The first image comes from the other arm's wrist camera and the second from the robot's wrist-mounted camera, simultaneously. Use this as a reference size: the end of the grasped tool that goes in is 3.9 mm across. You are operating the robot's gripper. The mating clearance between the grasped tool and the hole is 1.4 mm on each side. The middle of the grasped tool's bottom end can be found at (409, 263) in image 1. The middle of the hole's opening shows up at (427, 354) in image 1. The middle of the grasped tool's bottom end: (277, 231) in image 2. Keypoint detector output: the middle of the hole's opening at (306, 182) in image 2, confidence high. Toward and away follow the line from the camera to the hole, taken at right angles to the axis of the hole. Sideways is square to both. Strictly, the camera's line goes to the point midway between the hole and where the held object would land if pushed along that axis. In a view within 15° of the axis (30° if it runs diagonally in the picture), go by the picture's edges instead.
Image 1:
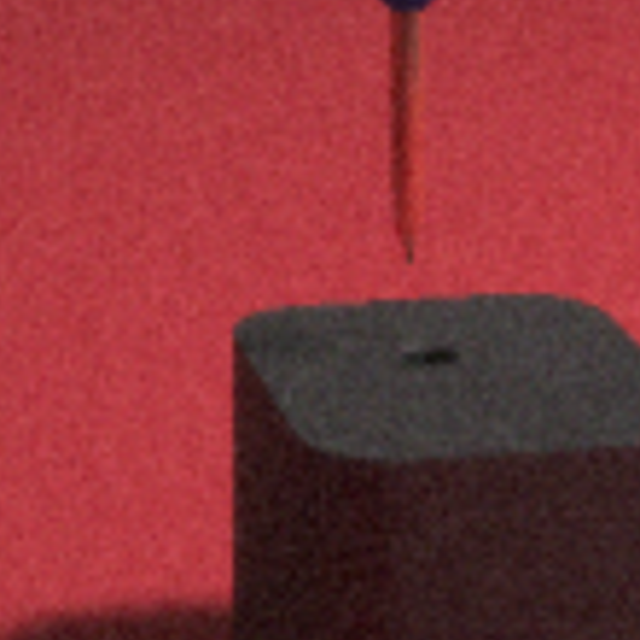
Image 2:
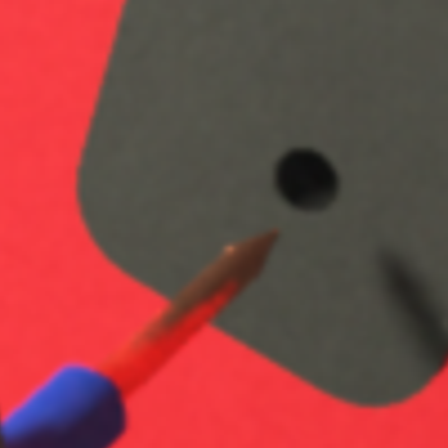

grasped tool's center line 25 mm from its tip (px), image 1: (407, 42)
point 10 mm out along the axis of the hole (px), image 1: (428, 270)
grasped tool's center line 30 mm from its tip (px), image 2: (94, 400)
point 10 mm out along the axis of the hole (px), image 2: (258, 220)
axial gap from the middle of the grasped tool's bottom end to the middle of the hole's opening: 11.1 mm
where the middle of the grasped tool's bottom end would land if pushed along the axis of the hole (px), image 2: (329, 189)
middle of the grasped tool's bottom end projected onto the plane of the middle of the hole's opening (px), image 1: (408, 357)
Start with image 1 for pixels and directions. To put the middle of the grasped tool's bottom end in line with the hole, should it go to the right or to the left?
right
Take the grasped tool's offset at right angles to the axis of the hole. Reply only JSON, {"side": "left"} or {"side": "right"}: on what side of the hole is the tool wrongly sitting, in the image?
{"side": "left"}
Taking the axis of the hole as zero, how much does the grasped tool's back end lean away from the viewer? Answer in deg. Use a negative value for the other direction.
9
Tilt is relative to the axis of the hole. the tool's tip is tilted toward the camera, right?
yes
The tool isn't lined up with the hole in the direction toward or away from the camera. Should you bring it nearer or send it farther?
Farther
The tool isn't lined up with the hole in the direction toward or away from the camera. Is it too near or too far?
Too near
